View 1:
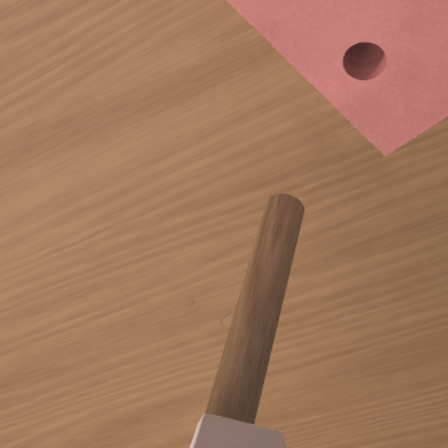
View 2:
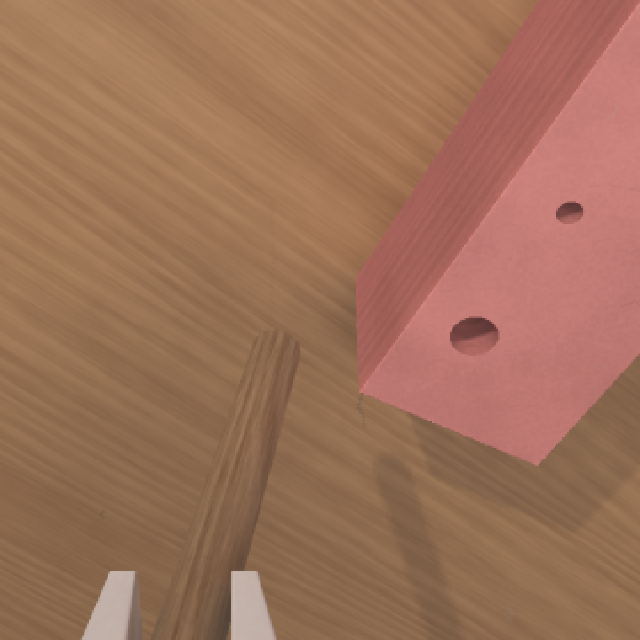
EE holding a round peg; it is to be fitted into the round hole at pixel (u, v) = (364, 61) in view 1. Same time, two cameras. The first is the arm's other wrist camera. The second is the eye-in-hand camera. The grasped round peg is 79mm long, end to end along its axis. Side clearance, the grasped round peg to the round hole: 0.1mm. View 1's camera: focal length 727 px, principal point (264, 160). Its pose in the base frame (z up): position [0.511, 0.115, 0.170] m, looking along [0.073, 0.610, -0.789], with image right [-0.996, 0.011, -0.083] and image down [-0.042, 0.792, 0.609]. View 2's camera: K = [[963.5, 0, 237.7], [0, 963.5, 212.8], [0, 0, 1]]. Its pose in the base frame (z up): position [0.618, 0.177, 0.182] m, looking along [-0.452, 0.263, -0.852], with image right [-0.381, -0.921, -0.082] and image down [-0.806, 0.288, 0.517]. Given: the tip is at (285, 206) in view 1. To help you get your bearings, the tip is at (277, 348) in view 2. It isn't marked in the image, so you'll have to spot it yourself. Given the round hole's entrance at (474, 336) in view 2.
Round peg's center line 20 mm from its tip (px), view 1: (267, 275)
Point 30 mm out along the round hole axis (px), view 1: (369, 148)
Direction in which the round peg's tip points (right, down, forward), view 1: [0.21, -0.66, 0.72]
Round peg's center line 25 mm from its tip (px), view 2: (249, 438)
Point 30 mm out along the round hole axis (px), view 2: (498, 455)
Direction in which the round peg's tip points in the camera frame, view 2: [0.20, -0.43, 0.88]
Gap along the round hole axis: 8.7 mm
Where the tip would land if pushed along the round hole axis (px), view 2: (279, 319)
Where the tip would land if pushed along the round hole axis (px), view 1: (287, 181)

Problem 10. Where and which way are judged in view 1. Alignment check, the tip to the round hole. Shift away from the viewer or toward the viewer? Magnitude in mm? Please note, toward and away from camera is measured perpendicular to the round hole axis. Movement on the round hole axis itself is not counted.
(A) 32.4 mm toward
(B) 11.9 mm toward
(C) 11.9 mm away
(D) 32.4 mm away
A

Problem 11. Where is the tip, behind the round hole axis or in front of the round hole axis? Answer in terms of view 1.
Behind

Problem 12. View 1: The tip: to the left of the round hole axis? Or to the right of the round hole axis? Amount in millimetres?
15.8 mm left

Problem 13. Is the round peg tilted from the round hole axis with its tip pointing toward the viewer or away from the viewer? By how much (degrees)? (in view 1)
5° toward

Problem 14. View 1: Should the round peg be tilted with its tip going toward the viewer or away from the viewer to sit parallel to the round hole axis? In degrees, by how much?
5° away

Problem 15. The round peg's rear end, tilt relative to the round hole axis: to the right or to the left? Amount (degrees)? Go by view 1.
7° left

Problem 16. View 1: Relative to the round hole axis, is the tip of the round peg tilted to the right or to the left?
Right

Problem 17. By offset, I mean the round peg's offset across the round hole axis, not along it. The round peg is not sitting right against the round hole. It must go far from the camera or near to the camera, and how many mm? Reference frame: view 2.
Far from the camera, by 6.2 mm.

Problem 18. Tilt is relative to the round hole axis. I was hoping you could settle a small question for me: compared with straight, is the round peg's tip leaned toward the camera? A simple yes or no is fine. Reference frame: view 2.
No

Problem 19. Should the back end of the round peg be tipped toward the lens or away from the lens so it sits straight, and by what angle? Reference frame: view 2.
Away from the lens, 6°
